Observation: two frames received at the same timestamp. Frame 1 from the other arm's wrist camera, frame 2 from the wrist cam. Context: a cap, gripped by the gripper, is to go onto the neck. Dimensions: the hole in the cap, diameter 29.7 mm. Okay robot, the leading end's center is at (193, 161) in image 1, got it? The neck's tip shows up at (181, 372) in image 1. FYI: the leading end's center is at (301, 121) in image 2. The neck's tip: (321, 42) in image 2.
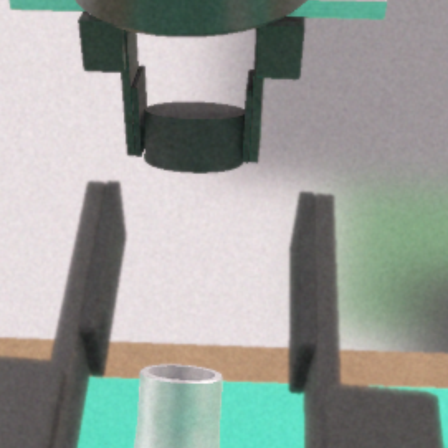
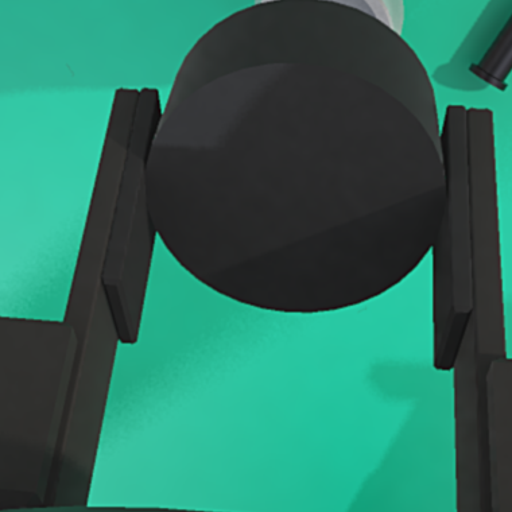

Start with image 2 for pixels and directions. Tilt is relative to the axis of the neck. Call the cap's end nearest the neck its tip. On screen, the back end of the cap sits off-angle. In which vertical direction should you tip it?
Up
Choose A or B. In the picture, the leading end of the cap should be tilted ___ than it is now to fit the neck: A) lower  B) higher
A
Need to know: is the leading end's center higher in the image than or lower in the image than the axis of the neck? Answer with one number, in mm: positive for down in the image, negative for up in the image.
0.1
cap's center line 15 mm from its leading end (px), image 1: (195, 118)
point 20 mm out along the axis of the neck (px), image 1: (184, 316)
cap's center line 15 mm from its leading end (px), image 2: (294, 184)
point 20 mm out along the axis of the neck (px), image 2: (317, 57)
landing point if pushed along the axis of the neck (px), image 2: (321, 43)
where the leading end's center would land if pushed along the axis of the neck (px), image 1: (181, 372)
